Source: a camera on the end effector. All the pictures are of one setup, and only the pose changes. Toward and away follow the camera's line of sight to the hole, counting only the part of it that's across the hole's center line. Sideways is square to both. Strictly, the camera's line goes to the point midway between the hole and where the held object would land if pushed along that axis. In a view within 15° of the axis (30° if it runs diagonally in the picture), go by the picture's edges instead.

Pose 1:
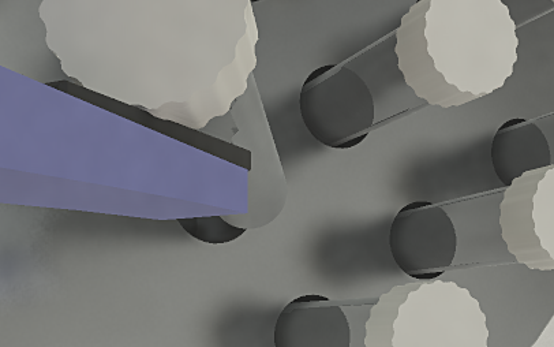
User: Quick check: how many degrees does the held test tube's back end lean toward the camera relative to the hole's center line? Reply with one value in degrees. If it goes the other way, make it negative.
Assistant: +23
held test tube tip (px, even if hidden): (248, 191)
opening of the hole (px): (214, 199)
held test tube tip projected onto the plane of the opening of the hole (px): (230, 198)
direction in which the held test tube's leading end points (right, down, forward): [-0.03, 0.00, 1.00]
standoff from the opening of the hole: 10.3 mm

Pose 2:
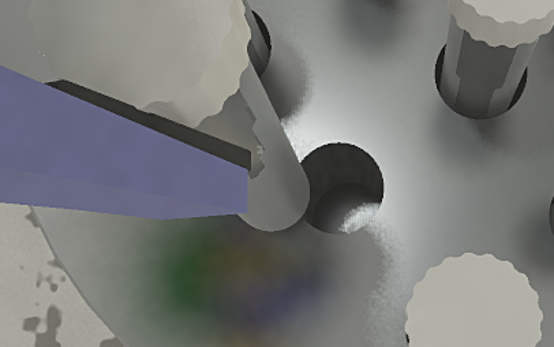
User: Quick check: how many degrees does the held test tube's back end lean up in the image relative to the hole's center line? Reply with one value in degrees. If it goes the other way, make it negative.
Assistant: 0
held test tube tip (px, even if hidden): (272, 193)
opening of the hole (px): (338, 188)
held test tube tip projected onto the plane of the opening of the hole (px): (273, 194)
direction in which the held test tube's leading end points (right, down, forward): [0.03, 0.01, 1.00]
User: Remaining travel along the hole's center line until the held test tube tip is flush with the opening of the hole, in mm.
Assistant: Hard to tell from nearly end-on: about 0 to 16 mm. A side view would settle it.

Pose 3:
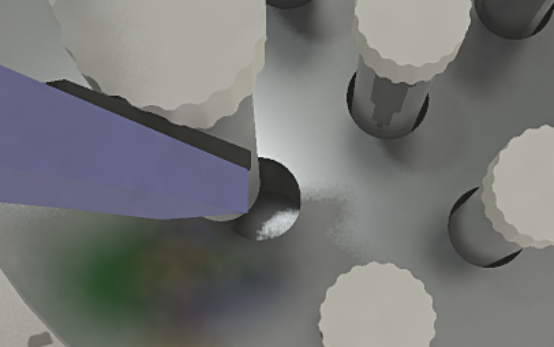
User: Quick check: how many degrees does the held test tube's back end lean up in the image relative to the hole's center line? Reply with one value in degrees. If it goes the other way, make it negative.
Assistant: -1
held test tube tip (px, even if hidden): (220, 182)
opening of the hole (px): (259, 198)
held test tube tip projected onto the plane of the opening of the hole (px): (230, 199)
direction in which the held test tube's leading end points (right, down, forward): [-0.10, -0.02, 0.99]
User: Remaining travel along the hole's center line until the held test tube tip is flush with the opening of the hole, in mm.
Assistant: Hard to tell from nearly end-on: about 15 to 34 mm. A side view would settle it.

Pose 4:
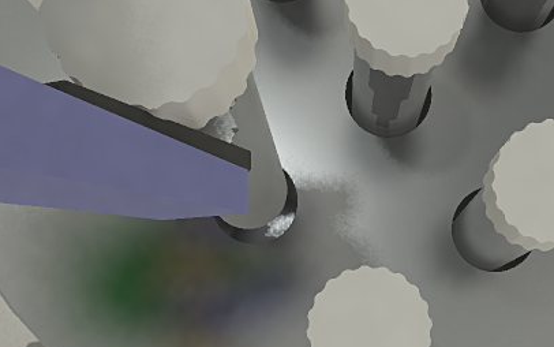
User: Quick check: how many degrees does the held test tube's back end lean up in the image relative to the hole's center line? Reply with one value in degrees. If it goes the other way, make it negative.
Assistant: 0
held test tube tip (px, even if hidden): (248, 191)
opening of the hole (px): (254, 200)
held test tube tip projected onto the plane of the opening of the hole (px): (254, 200)
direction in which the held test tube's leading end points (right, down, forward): [-0.03, 0.00, 1.00]
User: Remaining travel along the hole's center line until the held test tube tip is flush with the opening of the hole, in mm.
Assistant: Hard to tell from nearly end-on: about 7 to 26 mm. A side view would settle it.

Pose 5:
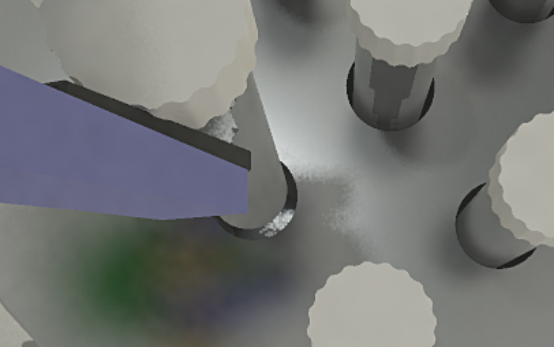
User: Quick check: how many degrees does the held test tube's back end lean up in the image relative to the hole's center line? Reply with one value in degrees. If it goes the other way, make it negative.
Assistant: 0
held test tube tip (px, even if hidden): (248, 191)
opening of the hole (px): (253, 195)
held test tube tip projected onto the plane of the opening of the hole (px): (252, 196)
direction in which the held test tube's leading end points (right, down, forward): [-0.03, 0.00, 1.00]
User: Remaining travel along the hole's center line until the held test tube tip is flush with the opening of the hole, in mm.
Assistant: Hard to tell from nearly end-on: about 3 to 21 mm. A side view would settle it.

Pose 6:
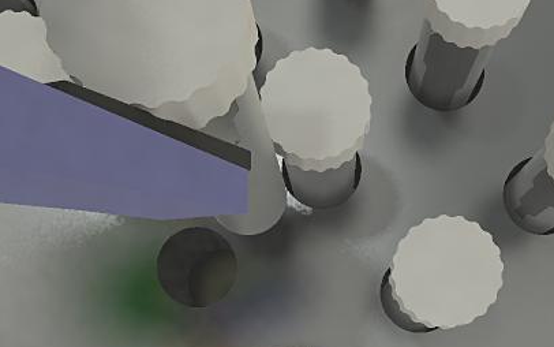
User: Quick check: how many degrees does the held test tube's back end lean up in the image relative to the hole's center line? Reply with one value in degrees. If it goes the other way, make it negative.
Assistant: +1
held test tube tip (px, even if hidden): (248, 197)
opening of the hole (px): (197, 267)
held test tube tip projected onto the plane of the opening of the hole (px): (260, 218)
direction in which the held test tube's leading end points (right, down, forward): [-0.03, 0.01, 1.00]
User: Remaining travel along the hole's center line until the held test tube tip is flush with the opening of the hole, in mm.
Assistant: Hard to tell from nearly end-on: about 21 to 41 mm. A side view would settle it.

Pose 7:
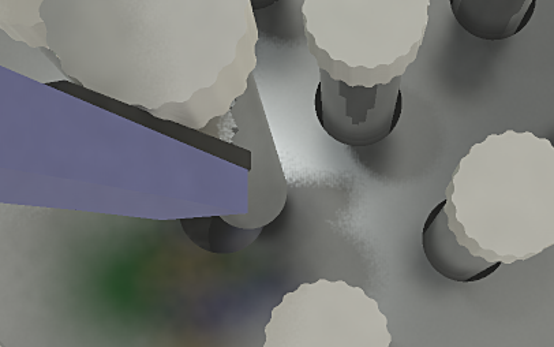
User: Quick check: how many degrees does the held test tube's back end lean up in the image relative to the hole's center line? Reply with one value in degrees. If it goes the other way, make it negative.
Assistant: 0
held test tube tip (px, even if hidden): (248, 191)
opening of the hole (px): (222, 209)
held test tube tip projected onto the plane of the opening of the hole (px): (253, 199)
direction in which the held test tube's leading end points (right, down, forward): [-0.03, 0.00, 1.00]
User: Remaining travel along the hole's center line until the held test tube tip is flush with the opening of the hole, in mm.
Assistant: Hard to tell from nearly end-on: about 6 to 24 mm. A side view would settle it.

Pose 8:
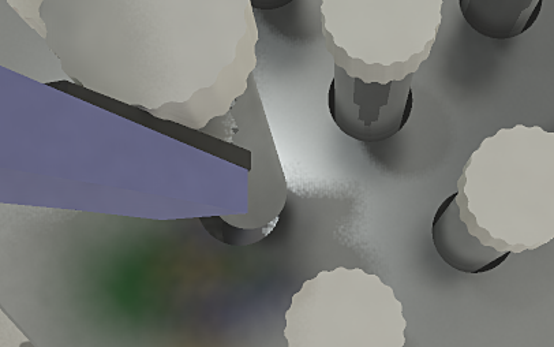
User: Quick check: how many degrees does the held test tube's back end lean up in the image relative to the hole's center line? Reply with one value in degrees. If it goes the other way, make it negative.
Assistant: 0
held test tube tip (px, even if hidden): (248, 191)
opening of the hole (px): (238, 203)
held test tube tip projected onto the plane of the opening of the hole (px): (256, 204)
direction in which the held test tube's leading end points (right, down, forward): [-0.03, 0.00, 1.00]
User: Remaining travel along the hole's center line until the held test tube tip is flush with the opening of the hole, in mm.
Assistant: Hard to tell from nearly end-on: about 11 to 30 mm. A side view would settle it.
